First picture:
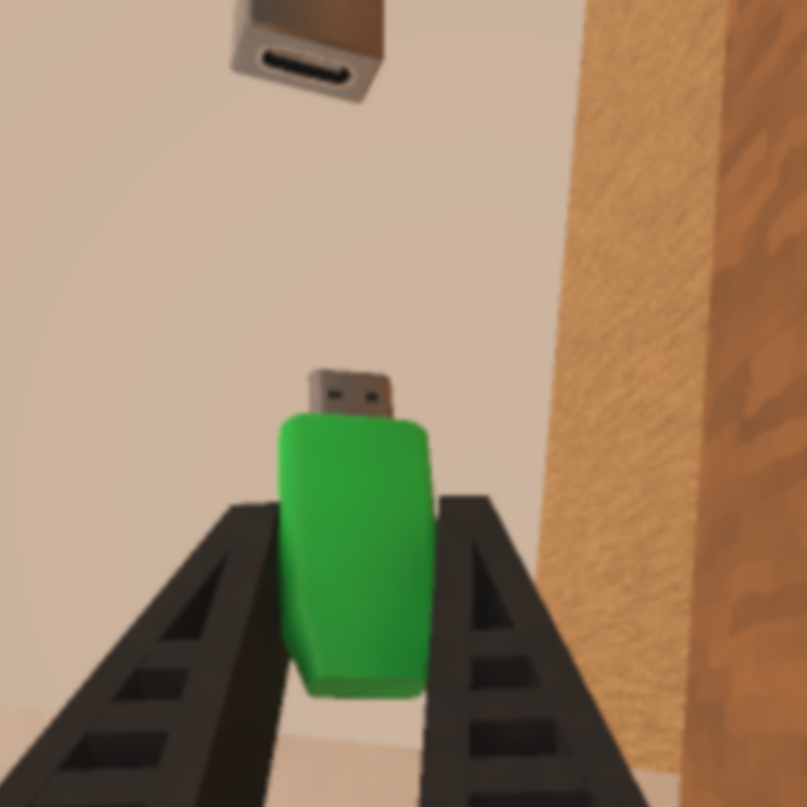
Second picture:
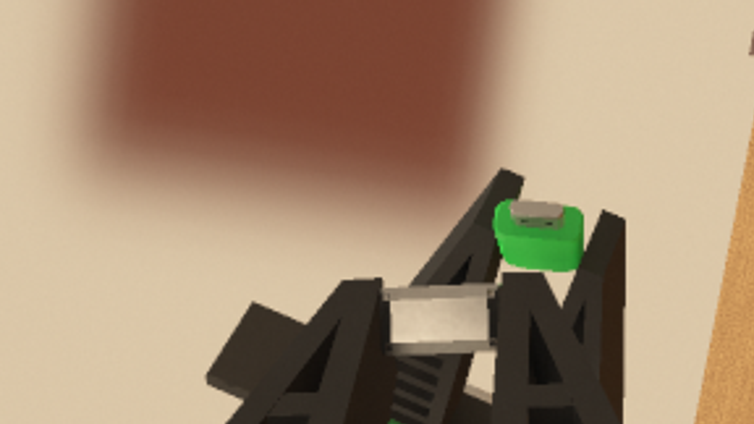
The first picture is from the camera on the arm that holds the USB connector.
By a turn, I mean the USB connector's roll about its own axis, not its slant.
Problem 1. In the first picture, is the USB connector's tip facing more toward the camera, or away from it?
away
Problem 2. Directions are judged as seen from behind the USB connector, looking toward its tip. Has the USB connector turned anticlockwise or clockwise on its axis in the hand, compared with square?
clockwise
